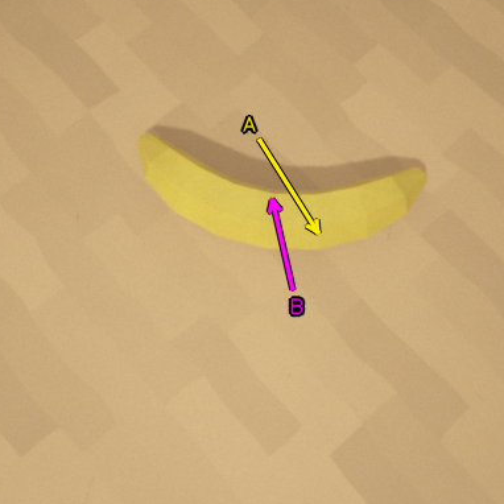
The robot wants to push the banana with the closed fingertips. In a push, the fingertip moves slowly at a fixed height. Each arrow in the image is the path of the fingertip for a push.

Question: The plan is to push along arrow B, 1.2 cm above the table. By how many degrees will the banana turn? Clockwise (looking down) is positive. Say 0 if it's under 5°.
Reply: 0

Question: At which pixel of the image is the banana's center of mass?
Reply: [273, 202]

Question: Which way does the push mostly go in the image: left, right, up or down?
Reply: up

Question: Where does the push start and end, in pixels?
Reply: From [292, 288] to [272, 200]
